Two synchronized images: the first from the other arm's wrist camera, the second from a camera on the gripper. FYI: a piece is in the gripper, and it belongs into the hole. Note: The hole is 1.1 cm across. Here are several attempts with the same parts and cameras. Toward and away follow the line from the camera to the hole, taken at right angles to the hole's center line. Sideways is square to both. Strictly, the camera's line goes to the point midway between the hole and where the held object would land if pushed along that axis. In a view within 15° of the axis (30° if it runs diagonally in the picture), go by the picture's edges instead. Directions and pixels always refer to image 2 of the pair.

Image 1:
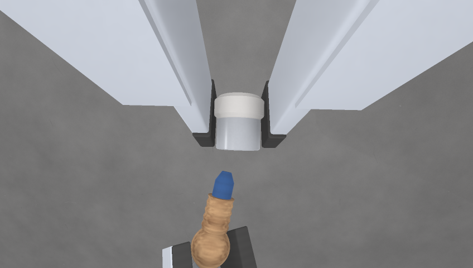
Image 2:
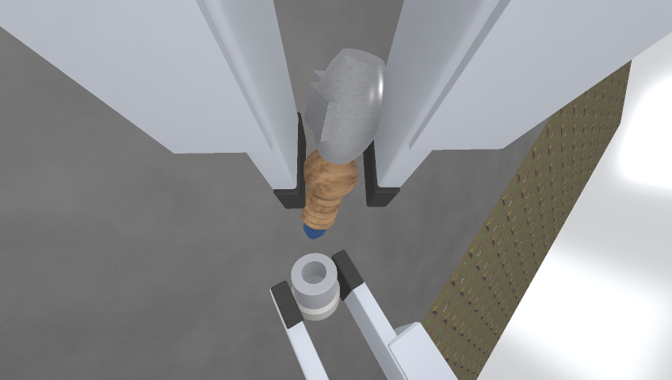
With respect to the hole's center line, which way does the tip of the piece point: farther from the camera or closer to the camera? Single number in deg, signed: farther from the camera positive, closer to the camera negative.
3.4
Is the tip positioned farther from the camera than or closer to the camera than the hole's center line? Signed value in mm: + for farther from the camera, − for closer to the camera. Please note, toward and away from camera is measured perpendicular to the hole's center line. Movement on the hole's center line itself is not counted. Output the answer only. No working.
10.7
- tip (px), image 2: (312, 234)
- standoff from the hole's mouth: 12.3 mm

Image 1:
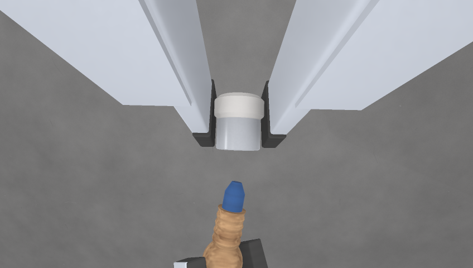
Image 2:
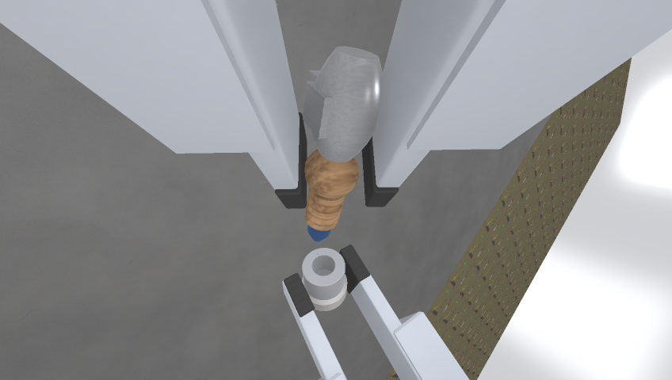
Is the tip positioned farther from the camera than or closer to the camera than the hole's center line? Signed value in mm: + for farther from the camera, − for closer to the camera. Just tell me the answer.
3.9
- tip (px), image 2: (317, 237)
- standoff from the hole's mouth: 16.2 mm

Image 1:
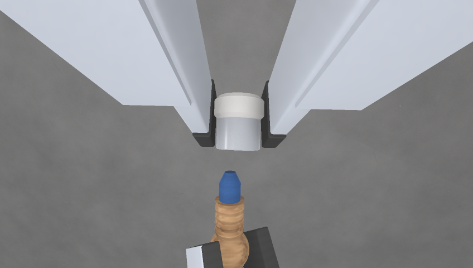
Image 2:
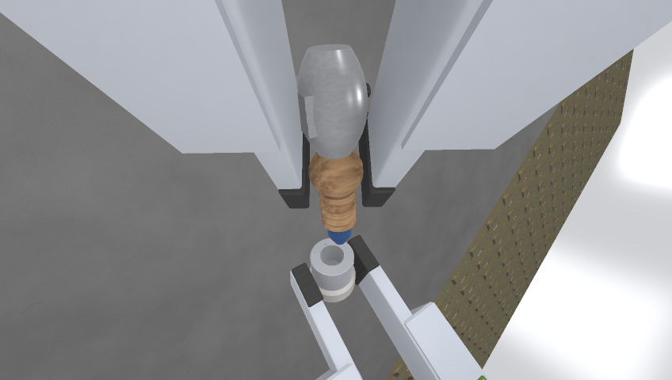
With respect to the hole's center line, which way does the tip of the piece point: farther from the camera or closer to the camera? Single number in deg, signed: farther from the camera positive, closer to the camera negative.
-3.3
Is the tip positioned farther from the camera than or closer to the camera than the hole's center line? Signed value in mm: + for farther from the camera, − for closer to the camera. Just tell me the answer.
0.5
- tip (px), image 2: (340, 240)
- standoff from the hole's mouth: 10.4 mm

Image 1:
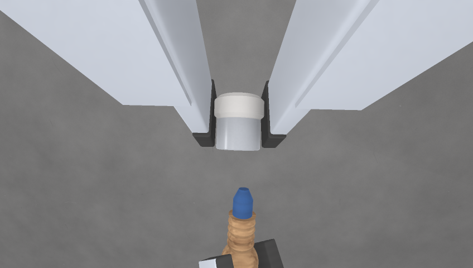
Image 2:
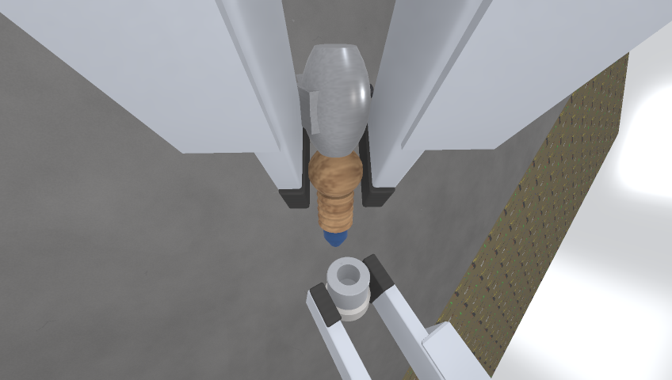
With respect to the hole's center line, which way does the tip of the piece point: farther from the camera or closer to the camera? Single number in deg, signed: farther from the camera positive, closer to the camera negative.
-3.2
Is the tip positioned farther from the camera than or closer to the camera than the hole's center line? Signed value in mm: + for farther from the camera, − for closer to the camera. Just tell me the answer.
2.6
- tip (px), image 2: (335, 242)
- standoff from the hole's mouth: 19.7 mm

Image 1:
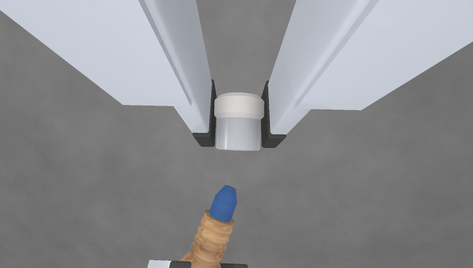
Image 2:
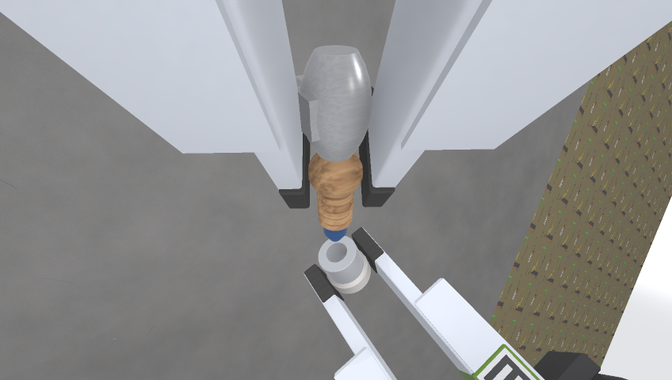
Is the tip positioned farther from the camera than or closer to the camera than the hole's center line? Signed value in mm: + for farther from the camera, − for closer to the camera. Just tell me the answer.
-5.1
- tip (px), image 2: (335, 237)
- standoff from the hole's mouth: 16.1 mm
